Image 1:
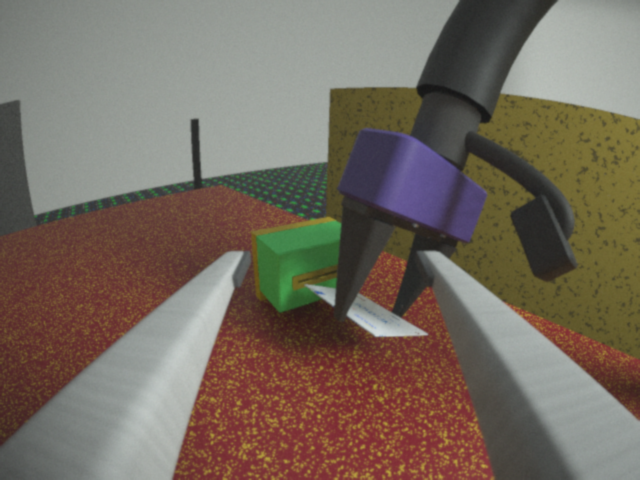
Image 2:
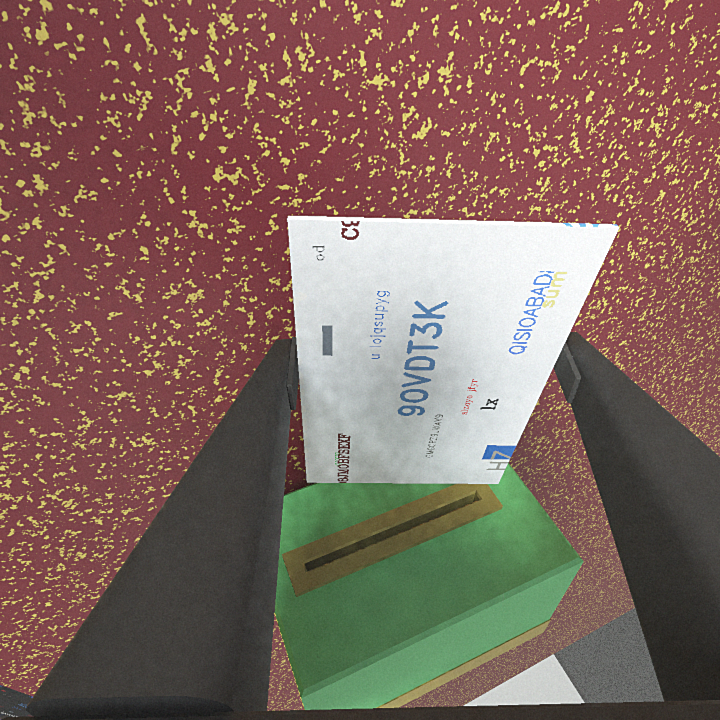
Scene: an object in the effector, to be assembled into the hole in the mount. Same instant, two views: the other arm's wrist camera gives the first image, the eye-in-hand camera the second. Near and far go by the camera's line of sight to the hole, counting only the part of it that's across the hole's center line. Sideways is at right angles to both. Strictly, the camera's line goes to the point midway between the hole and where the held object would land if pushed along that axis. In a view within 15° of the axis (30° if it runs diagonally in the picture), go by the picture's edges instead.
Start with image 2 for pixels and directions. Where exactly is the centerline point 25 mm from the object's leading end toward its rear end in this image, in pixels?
[413, 432]
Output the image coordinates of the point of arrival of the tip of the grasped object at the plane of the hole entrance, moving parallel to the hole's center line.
[401, 508]
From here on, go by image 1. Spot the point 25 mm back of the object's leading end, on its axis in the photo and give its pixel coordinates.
[348, 300]
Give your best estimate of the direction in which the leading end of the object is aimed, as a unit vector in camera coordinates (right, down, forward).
[-0.55, -0.24, 0.80]
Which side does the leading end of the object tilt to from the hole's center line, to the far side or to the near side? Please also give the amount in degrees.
5 degrees to the far side
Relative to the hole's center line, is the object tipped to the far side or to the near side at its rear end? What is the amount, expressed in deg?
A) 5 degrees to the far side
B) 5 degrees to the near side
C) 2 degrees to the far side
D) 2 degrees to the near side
B
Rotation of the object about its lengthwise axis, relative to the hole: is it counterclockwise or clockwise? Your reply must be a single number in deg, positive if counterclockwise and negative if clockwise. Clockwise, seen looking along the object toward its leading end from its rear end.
-23
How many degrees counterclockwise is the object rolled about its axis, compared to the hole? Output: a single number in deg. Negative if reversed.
-23
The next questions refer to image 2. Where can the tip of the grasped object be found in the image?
[403, 482]
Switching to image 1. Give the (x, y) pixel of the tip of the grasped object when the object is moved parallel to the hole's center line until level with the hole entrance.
[322, 281]
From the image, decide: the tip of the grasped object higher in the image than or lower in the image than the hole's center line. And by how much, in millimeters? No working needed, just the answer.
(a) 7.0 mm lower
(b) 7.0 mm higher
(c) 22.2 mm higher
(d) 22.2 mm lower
a
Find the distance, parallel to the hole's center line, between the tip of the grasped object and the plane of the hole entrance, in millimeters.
14.1 mm
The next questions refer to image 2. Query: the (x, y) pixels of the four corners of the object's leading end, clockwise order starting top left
[312, 480], [492, 481], [493, 484], [311, 483]
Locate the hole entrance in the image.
[395, 529]
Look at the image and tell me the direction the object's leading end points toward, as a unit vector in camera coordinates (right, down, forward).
[-0.04, 0.66, 0.75]
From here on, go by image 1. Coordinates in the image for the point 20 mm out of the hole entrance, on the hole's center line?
[340, 284]
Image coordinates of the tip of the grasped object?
[331, 288]
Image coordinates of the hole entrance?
[326, 274]
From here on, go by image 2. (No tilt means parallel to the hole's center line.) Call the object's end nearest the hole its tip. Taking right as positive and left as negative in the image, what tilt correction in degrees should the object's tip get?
4°
